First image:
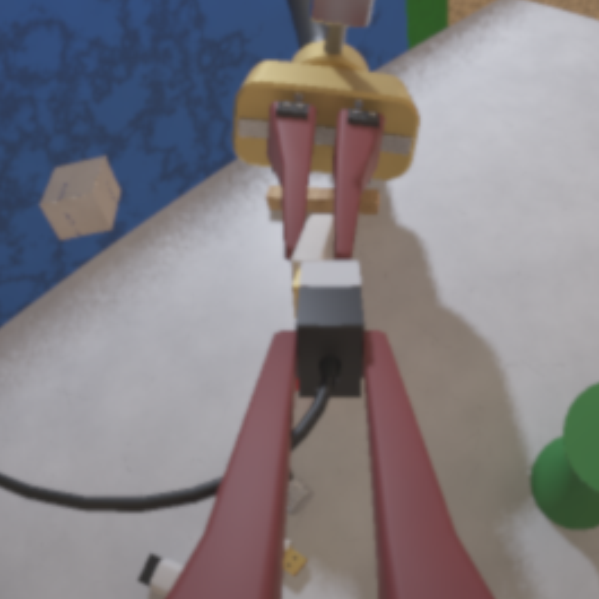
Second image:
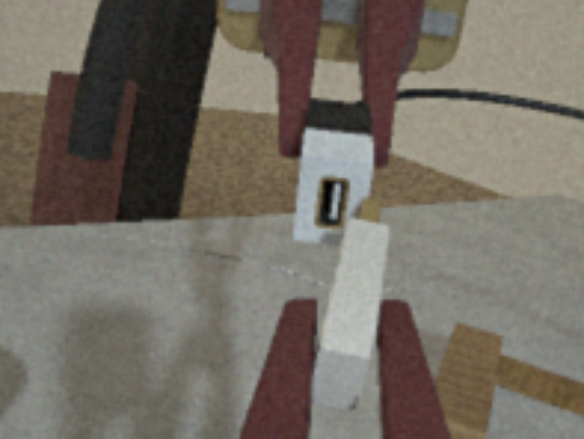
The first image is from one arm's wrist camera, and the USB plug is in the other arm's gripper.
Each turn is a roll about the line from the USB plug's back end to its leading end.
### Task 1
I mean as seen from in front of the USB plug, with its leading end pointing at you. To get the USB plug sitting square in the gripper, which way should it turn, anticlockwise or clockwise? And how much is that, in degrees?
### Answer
clockwise, 9 deg
